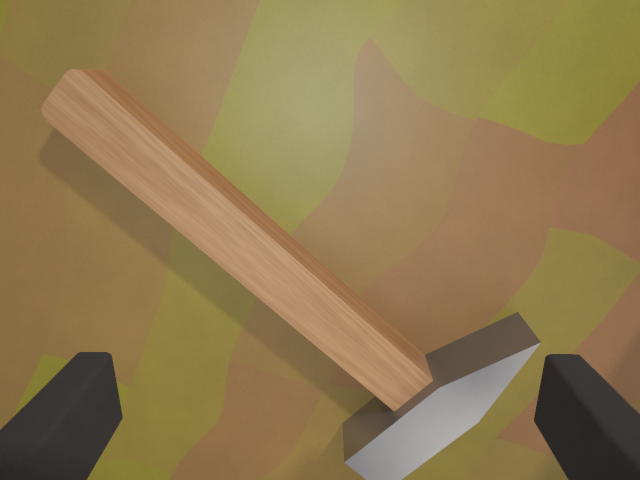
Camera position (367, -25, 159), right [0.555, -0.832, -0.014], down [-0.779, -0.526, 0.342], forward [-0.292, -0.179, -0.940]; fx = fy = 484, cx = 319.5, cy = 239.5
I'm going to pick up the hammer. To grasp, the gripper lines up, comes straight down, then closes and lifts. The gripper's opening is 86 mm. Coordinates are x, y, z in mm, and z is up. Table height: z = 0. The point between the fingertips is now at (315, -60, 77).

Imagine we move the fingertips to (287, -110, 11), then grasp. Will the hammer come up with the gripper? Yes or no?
Yes
